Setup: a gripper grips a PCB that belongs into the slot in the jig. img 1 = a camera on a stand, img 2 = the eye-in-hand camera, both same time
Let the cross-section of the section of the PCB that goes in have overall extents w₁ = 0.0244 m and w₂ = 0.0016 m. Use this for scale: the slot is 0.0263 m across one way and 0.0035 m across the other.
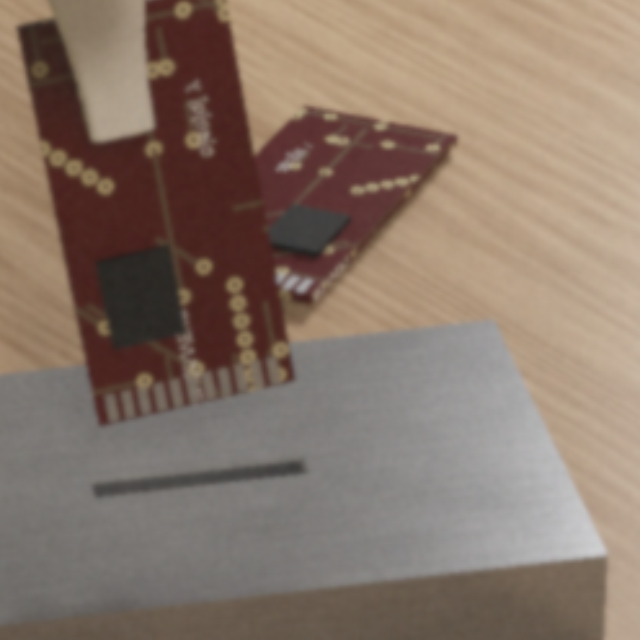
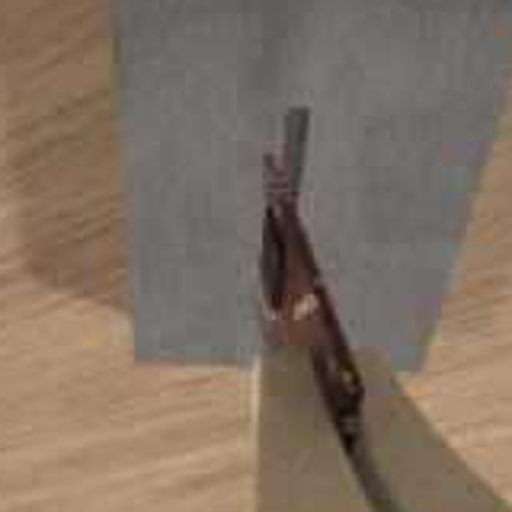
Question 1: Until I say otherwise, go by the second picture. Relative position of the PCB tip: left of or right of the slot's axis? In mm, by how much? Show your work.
Tip at (263, 228), slot at (289, 183)
Gap along the axis ≈ 13.5 mm
Pushed straight in, it lands at (261, 178)
Its miss has a component of 28.5 px left
Scale that way ≈ 6.23 px/mm
Offset = 28.5 / 6.23 = 4.6 mm
Final answer: Left, 4.6 mm

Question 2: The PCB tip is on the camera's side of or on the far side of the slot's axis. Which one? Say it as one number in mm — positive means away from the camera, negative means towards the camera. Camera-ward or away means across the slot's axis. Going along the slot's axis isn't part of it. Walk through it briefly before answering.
The second picture: tip at (263, 228), slot at (289, 183)
The first picture: tip at (196, 402), slot at (198, 476)
Let g be the gap along the axis, d the offset away from the second picture's camera, and s the offset to the right in the second picture
s ≈ -4.6 mm
In the second picture it looks 6.2 mm out along the axis: 0.56 g + 0.83 d + 0.03 s = 6.2
In the first picture it looks 9.0 mm out along the axis: 0.85 g + 0.16 d + 0.5 s = 9.0
Solving: g = 13.6 mm, d = -1.5 mm
Final answer: -1.5

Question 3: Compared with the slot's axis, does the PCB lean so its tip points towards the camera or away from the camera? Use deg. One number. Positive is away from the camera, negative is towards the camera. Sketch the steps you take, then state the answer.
Tip at (263, 228)
20 mm back along its center line: (285, 303)
If it were straight, that would be at (266, 319)
The difference has a component of 13.5 px towards the camera
At about 5.53 px/mm, that's 13.5 / 5.53 = 2.4 mm
Its rear end leans asin(2.4 / 20) = 7° that way, so its tip points away from the camera
Final answer: 7

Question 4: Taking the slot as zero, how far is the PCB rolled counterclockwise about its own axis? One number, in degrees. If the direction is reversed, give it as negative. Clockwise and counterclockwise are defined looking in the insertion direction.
-1

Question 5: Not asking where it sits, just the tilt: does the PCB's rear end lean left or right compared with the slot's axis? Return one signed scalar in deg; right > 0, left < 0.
7

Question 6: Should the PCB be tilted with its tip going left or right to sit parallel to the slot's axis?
Right
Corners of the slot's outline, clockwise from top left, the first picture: (91, 481), (300, 457), (305, 471), (95, 495)
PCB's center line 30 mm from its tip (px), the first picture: (152, 175)
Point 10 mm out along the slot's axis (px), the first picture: (197, 406)
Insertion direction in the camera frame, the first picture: [0.04, 0.83, 0.55]
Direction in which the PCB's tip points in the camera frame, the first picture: [0.20, 0.86, 0.47]
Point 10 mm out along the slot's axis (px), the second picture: (293, 220)
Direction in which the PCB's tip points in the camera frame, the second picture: [-0.01, -0.61, 0.79]
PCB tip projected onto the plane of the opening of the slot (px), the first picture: (198, 497)

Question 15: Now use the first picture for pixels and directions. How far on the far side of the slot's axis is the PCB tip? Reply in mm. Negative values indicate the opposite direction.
-4.8

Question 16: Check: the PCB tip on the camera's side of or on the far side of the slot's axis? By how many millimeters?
Camera's side, 4.8 mm
